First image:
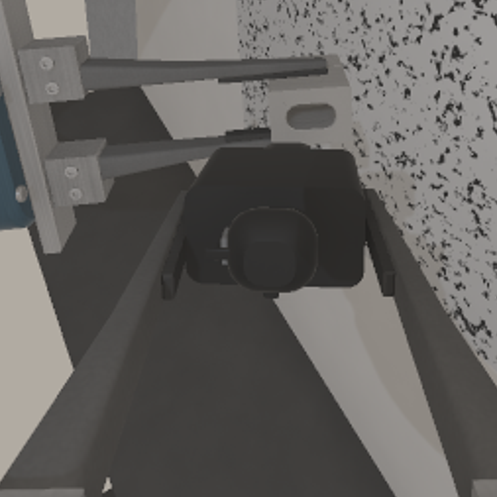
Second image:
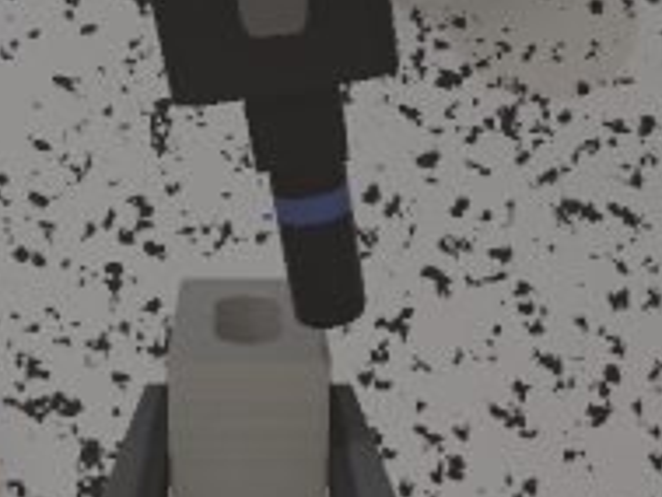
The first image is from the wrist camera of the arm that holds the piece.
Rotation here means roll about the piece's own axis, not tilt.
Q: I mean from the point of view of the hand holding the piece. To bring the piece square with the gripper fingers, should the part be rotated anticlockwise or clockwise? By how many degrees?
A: 0.3° anticlockwise
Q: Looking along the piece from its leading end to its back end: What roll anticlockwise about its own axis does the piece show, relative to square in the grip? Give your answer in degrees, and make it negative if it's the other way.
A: 0.3
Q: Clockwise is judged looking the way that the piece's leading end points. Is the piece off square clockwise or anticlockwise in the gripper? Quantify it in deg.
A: 0.3° clockwise
